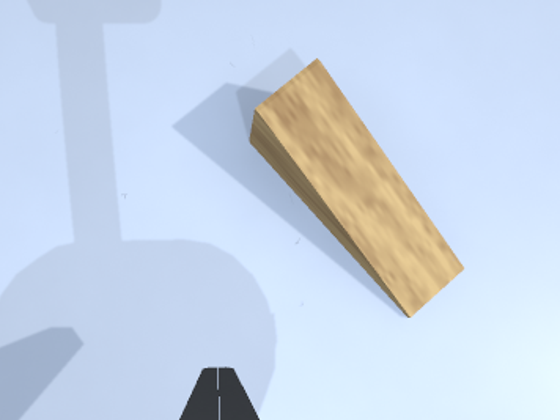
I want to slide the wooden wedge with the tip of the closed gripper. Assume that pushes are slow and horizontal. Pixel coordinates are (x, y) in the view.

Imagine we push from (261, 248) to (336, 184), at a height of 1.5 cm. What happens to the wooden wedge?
It slides, and turns counterclockwise by about 15° (seen from above).
